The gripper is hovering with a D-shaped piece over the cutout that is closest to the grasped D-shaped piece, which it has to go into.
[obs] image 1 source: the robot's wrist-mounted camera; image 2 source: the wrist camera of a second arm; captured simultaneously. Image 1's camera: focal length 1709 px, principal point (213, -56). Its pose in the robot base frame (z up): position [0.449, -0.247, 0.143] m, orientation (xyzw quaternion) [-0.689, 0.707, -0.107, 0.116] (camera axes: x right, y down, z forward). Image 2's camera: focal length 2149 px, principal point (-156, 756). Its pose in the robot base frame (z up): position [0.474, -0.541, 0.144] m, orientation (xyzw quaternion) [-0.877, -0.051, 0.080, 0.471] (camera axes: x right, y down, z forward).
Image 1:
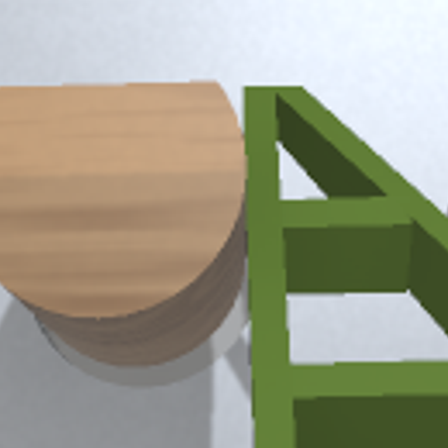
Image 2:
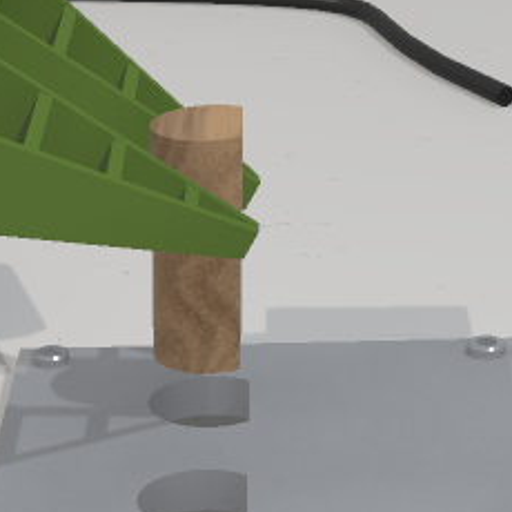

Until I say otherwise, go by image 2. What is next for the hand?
It's lined up and straight, so push it straight in.
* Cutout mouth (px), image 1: (143, 265)
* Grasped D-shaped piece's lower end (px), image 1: (135, 254)
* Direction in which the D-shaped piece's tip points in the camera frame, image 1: [0.02, 0.31, 0.95]
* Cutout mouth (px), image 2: (210, 401)
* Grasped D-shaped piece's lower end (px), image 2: (208, 351)
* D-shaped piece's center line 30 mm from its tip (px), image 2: (208, 150)
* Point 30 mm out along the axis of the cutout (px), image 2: (210, 205)
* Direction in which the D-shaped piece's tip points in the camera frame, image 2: [0.09, 0.83, 0.54]
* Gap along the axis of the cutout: 0.8 cm
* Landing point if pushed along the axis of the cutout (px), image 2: (208, 400)
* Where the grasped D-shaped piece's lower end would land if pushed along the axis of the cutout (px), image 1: (141, 268)
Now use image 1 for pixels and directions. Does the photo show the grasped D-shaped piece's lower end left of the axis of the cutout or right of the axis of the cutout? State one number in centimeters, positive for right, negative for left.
0.0
